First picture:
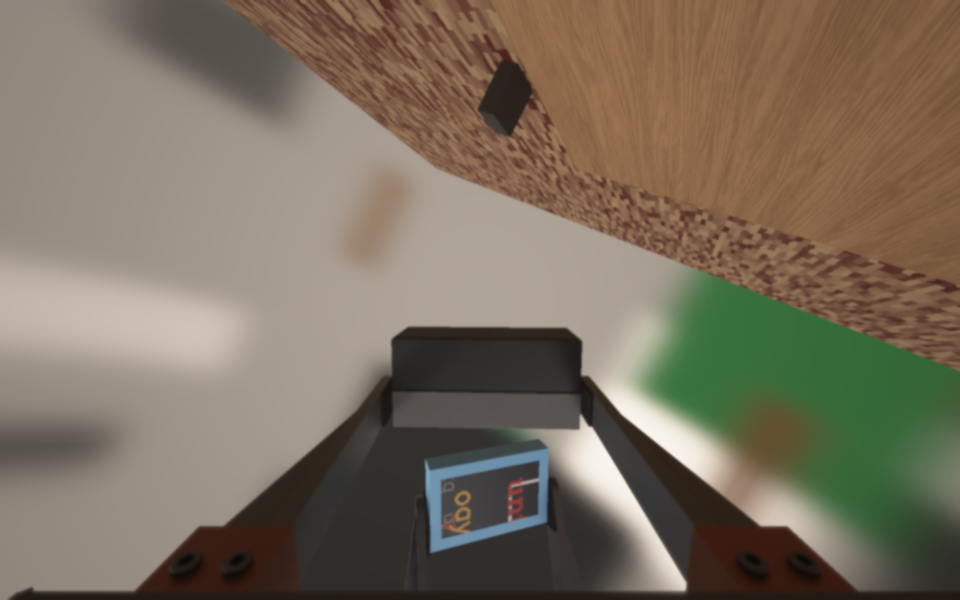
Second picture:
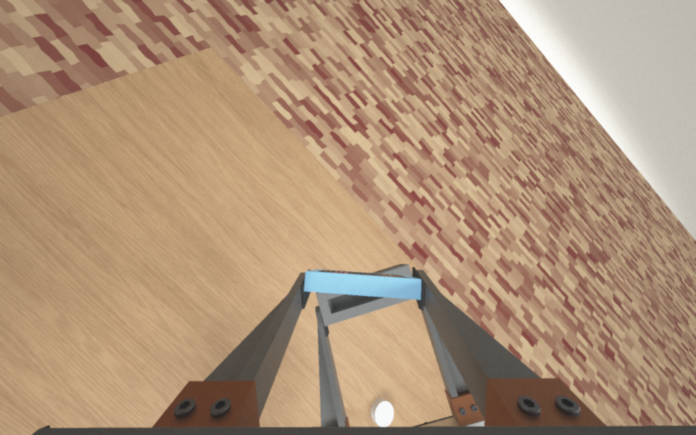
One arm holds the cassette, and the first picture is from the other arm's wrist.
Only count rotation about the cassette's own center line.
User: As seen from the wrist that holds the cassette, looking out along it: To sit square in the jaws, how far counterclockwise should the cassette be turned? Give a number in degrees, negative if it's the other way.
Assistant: 5.1
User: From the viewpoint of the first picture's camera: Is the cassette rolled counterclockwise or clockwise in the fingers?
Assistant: counterclockwise
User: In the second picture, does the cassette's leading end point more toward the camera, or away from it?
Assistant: away
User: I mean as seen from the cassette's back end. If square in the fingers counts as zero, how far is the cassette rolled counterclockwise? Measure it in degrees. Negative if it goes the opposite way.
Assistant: -5.1
